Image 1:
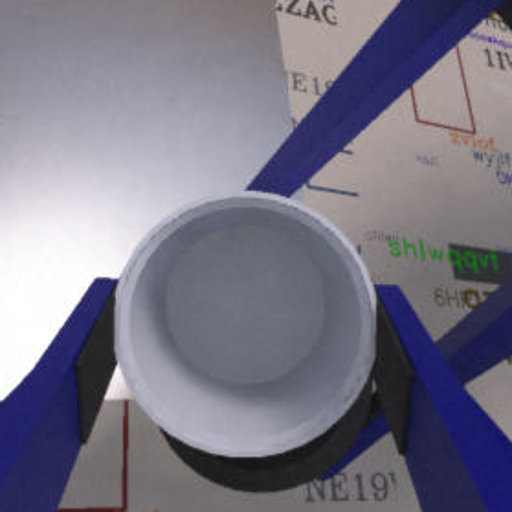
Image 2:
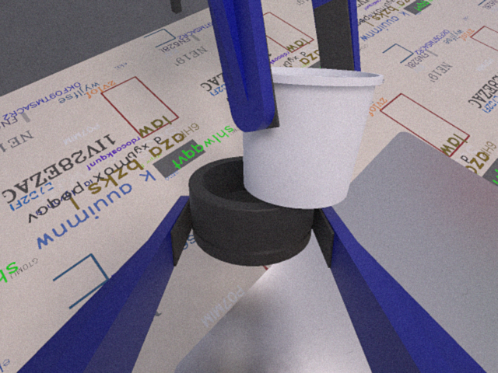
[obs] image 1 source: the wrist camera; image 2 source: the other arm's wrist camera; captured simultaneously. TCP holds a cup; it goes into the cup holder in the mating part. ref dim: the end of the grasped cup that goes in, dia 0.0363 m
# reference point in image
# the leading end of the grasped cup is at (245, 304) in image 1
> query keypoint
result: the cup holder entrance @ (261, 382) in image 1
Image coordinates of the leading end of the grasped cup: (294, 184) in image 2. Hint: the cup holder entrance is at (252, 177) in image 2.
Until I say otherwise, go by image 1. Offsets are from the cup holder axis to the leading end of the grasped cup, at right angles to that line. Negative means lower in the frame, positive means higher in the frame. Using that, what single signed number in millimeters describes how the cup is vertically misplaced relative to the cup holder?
+17 mm
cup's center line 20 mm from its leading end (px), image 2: (300, 129)
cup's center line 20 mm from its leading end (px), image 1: (244, 313)

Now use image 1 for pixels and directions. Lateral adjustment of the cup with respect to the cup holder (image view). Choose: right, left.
Right
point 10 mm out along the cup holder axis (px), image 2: (252, 153)
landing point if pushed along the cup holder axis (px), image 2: (294, 188)

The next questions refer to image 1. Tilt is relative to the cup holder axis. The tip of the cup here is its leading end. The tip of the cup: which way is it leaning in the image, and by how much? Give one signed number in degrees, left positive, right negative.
-3°

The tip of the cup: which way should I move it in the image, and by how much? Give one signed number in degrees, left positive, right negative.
3°
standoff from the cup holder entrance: 2 mm
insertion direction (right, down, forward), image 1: [-0.03, -0.01, 1.00]

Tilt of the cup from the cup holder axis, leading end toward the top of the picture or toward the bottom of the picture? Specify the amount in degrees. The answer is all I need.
0°
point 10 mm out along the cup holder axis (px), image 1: (265, 391)
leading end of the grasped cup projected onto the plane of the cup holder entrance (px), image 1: (244, 303)

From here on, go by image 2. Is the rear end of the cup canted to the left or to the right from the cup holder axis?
right
